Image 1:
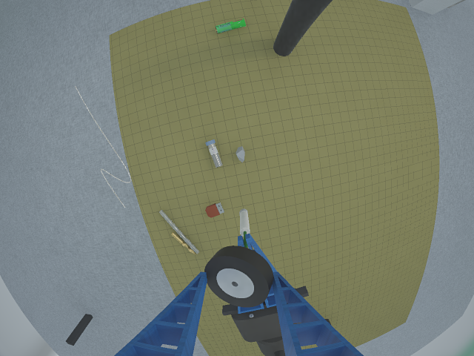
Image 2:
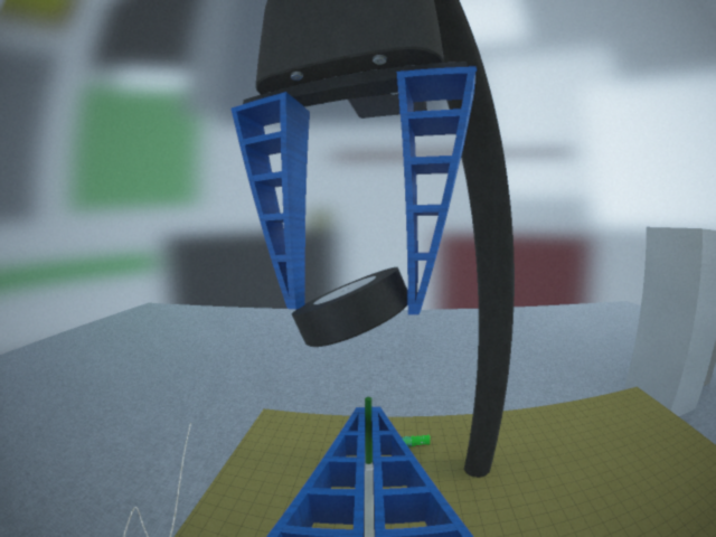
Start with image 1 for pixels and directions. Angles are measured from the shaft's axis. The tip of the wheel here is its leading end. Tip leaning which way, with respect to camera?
Toward the camera.
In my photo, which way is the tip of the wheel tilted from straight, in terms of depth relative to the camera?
Toward the camera
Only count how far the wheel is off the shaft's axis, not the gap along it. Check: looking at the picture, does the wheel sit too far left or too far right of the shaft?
Too far left
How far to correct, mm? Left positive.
-3.7 mm
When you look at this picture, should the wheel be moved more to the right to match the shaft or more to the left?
right
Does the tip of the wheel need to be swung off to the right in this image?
No.
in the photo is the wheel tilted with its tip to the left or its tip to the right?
right
